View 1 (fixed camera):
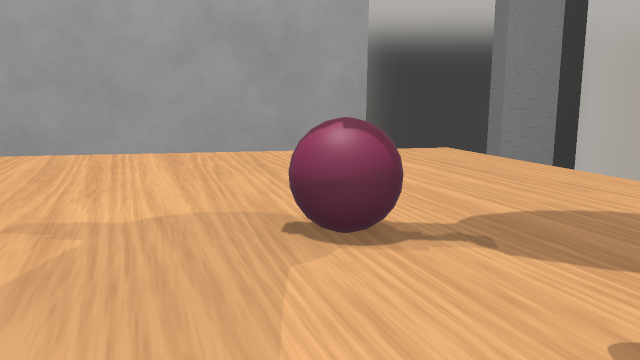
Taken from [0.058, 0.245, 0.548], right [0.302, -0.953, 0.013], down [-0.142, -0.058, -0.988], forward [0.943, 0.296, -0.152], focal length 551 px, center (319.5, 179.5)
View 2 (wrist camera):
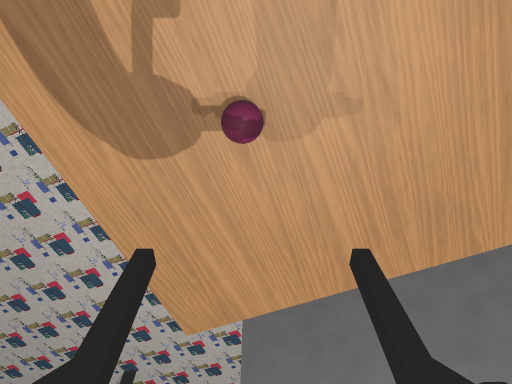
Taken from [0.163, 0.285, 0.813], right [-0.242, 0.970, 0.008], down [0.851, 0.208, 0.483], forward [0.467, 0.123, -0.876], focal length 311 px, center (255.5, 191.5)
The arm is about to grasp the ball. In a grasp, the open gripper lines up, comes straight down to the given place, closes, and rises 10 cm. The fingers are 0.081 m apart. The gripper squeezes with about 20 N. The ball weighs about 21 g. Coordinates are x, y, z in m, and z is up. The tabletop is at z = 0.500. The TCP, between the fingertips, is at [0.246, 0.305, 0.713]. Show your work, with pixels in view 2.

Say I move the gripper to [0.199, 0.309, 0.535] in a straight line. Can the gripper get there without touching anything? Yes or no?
Path of the gripper's tip: [253, 257] to [270, 75]
Height above the table: 0.213 m to 0.035 m
Nothing is in the way.
Answer: Yes
